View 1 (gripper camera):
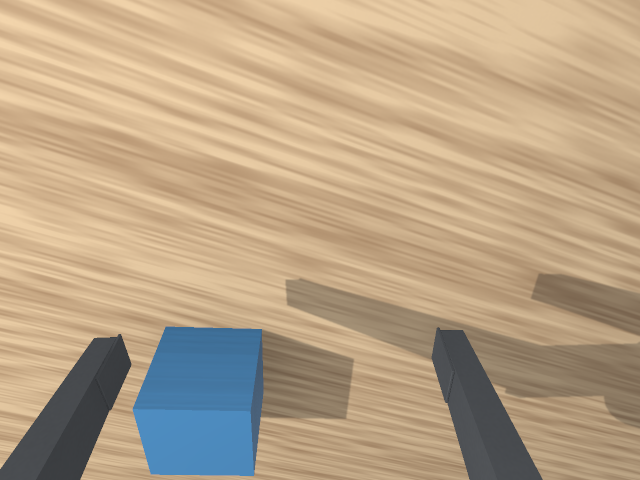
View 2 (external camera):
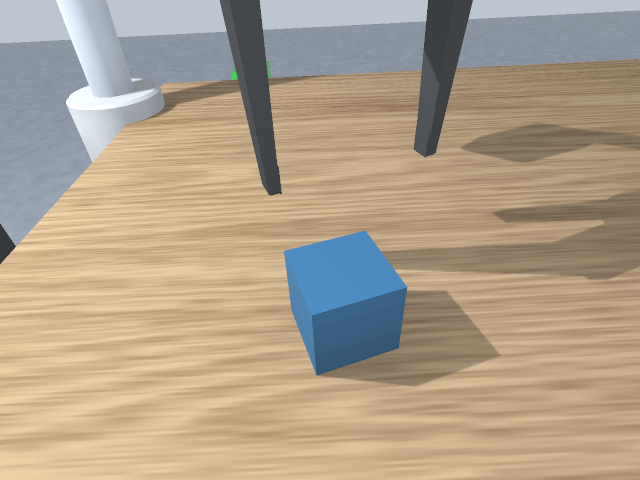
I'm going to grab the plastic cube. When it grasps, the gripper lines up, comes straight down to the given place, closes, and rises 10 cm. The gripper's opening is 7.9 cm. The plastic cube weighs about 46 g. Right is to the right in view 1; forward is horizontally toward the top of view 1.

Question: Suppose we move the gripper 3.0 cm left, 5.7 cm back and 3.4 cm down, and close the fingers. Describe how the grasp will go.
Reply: It's held firmly, and lifts cleanly.

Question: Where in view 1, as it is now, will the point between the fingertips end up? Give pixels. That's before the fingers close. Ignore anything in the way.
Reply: (217, 387)

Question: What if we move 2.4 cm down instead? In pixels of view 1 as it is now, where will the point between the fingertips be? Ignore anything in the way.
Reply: (285, 288)

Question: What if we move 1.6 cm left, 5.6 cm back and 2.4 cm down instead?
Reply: (248, 405)

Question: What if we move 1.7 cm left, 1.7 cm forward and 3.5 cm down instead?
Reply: (228, 221)

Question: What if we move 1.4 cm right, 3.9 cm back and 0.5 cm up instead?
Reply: (332, 452)

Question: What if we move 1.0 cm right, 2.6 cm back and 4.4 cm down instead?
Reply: (318, 309)

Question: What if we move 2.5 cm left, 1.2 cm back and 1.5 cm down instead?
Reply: (201, 338)

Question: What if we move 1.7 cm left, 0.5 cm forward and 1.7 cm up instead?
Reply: (195, 387)
